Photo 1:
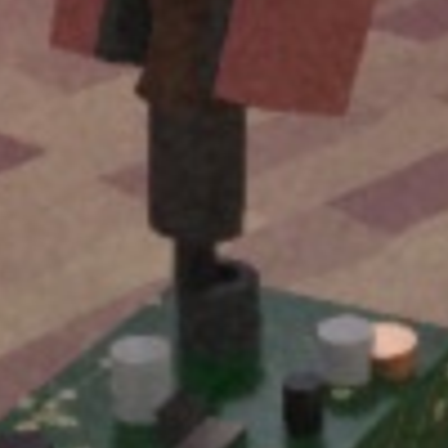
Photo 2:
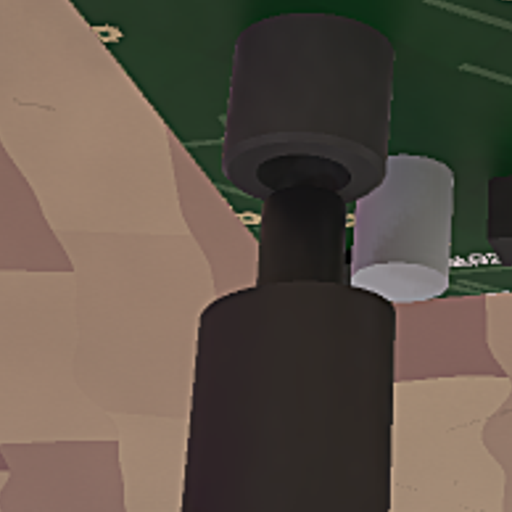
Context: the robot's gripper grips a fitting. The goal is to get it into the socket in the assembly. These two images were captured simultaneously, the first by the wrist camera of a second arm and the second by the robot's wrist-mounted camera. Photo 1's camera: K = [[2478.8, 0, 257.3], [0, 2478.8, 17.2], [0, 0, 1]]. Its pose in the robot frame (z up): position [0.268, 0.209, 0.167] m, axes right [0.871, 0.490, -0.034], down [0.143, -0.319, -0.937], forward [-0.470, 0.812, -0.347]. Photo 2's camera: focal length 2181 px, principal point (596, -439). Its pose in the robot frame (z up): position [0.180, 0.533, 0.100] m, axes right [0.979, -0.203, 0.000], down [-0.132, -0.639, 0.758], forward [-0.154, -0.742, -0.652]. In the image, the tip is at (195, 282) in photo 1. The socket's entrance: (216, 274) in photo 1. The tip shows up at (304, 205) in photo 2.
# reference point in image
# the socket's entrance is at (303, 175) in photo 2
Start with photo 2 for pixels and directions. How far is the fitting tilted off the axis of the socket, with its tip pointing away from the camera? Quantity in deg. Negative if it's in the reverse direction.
3
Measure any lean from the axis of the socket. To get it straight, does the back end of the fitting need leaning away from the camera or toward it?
Away from the camera
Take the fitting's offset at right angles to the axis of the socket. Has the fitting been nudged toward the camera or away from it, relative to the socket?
Away from it
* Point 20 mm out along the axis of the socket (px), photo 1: (209, 108)
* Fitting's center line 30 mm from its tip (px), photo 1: (198, 25)
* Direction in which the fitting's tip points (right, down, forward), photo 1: [-0.02, 0.94, 0.33]
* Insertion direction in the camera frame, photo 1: [0.03, 0.94, 0.35]
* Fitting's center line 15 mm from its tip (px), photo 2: (288, 463)
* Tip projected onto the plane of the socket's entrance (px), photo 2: (305, 200)
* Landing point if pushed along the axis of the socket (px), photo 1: (195, 284)
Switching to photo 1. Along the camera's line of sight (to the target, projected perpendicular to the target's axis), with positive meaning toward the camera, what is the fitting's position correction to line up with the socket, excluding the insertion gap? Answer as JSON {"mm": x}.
{"mm": -2.3}
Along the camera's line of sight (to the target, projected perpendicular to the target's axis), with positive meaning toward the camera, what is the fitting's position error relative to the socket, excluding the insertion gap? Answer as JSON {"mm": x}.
{"mm": 2.3}
